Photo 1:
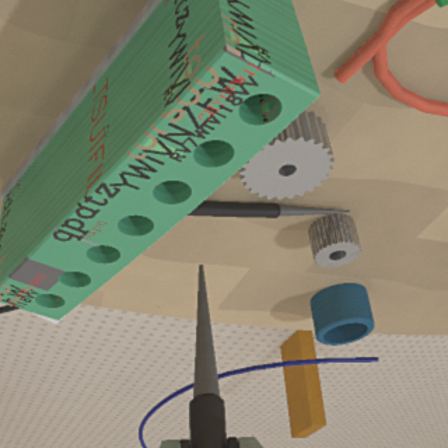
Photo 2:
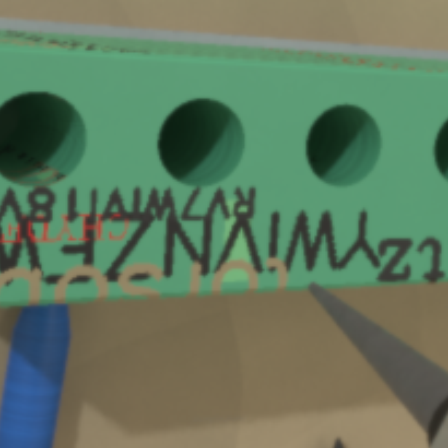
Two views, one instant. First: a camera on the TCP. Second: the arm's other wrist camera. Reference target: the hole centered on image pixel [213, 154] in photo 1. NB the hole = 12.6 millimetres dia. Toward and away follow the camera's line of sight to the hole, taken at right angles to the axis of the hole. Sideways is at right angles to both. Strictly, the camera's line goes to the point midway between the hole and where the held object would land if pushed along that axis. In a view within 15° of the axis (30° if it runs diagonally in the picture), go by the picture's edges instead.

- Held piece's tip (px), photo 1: (201, 265)
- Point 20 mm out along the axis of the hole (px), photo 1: (219, 207)
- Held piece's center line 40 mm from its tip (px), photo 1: (207, 411)
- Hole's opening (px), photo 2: (202, 142)
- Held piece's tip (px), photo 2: (312, 287)
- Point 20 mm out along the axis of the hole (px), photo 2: (258, 162)
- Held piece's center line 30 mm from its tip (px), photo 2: (427, 390)
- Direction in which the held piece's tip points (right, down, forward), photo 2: [-0.50, -0.22, 0.84]
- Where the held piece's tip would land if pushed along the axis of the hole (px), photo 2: (175, 216)
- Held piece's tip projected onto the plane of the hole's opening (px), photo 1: (191, 135)
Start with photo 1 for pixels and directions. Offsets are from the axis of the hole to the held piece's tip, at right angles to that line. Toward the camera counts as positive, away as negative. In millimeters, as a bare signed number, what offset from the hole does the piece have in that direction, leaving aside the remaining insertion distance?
9
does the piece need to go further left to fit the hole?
no
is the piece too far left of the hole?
yes
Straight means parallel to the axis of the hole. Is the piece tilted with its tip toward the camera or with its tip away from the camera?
It's tilted 7° with its tip away from the camera.
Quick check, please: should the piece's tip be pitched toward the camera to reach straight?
Yes
